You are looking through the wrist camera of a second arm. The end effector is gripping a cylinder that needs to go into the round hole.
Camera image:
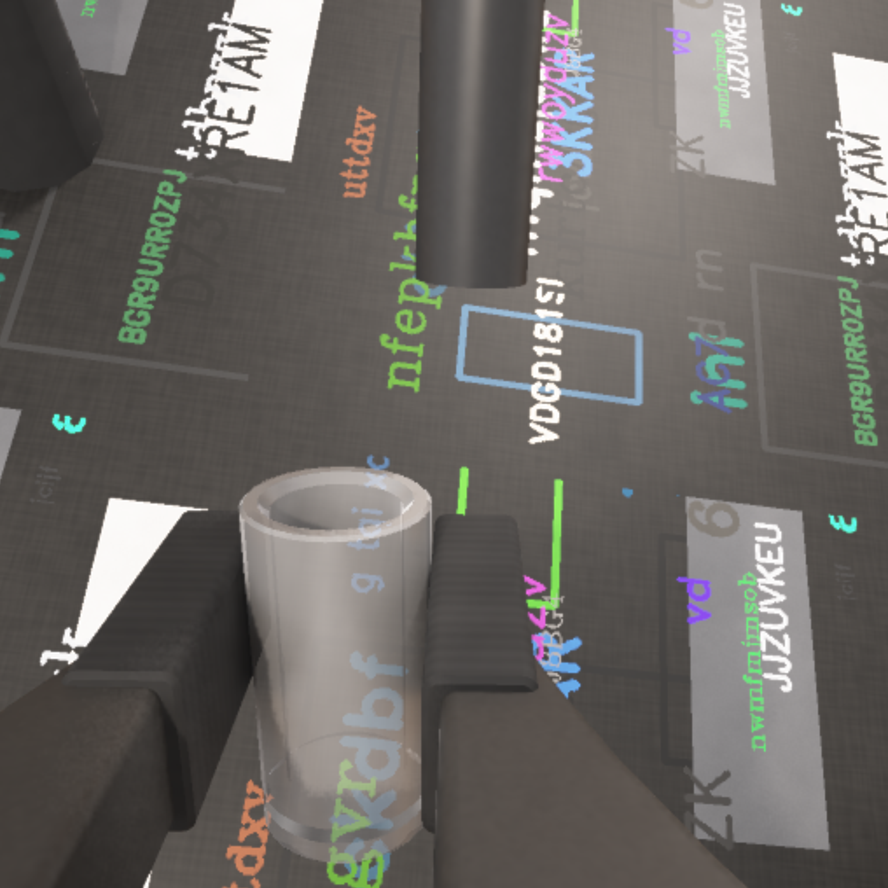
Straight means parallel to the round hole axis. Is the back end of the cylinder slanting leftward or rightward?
It slants rightward.
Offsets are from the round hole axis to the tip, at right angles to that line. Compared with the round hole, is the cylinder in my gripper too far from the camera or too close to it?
It's too far from the camera.
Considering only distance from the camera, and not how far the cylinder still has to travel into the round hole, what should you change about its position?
Move it closer to the camera
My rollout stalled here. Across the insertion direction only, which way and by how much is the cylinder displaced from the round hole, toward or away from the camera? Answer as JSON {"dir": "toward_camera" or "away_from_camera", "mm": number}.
{"dir": "away_from_camera", "mm": 19.7}
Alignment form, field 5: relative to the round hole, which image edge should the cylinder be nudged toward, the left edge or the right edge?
Left edge
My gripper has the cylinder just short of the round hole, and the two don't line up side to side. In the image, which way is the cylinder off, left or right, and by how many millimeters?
Right, 13.9 mm
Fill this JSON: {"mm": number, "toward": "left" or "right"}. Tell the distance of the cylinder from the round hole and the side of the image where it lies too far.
{"mm": 13.9, "toward": "right"}
